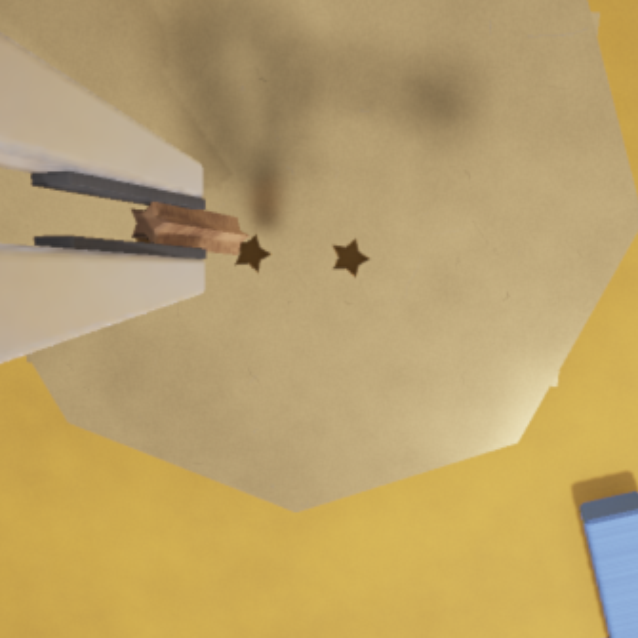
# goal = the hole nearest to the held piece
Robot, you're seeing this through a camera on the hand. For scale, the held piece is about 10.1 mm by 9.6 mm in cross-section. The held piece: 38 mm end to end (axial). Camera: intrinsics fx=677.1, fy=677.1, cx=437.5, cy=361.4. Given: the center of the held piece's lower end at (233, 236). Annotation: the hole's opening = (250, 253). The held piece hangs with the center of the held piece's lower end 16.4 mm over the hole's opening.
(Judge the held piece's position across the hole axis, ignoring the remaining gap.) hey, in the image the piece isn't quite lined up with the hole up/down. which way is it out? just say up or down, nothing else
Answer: up

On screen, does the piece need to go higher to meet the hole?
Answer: No

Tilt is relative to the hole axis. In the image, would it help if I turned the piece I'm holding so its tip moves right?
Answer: No

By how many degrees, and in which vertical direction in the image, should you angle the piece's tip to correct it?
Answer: 14.0° up
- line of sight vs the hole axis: 19.2°
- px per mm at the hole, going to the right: 3.4
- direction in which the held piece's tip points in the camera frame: [0.19, -0.10, 0.98]
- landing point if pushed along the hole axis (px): (249, 226)
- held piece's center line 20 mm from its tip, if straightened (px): (209, 250)
